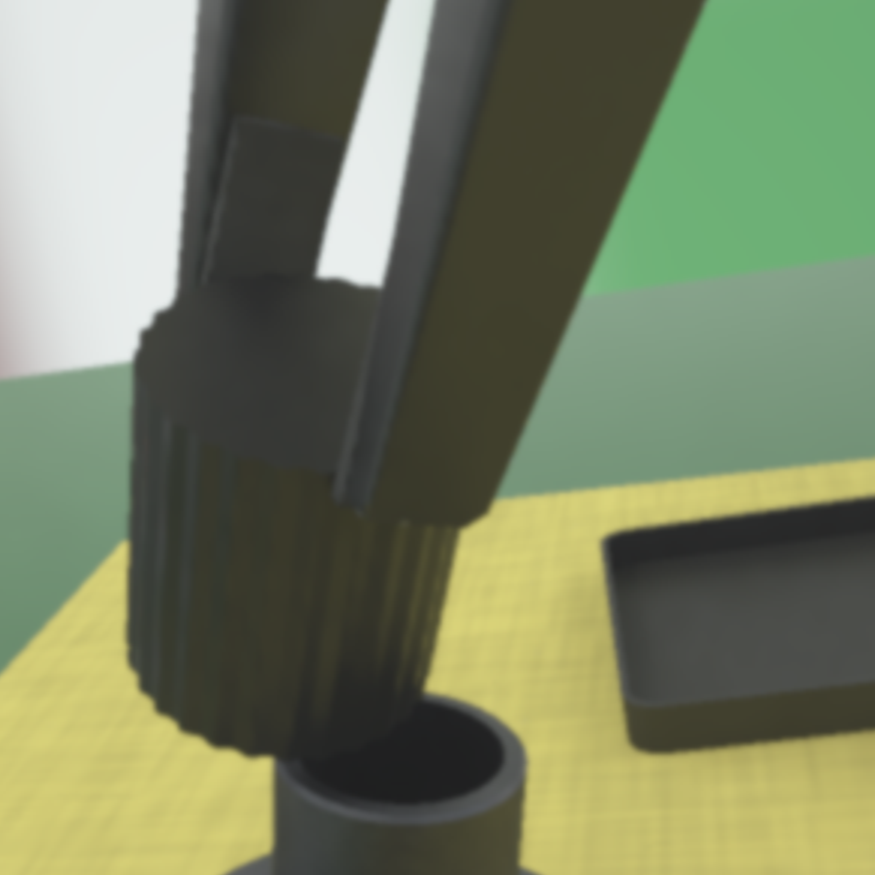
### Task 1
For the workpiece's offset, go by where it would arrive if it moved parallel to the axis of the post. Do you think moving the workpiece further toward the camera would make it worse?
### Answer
No
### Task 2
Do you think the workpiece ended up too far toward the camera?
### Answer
No
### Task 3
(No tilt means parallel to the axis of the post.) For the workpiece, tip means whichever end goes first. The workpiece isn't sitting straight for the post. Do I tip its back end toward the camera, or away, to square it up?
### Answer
Away
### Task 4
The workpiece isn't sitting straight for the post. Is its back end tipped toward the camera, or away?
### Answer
Toward
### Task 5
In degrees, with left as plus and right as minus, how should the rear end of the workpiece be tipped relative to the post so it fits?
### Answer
+5.3°
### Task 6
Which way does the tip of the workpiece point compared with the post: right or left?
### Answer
Left
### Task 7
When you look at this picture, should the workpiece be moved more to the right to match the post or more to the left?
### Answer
right
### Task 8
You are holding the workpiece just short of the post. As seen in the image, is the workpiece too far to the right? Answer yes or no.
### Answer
No
